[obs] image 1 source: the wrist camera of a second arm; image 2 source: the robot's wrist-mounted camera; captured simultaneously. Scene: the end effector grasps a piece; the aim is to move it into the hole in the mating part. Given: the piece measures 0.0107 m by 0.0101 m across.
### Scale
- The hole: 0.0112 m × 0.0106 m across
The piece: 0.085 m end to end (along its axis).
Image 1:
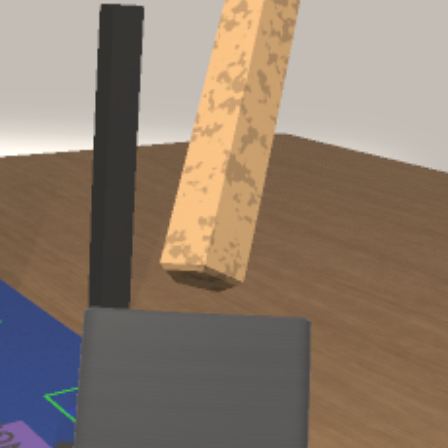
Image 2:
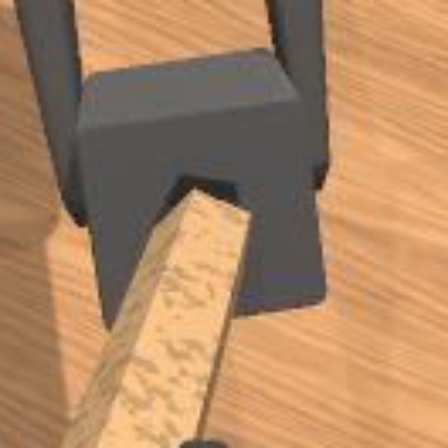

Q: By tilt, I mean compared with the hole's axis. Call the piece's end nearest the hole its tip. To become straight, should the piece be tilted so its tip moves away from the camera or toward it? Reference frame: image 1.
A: It should be tilted so its tip moves away from the camera.
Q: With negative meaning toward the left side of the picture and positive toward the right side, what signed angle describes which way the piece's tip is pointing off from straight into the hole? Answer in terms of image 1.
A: -10°
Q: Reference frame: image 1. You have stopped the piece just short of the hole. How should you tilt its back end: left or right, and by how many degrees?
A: Left, 10°
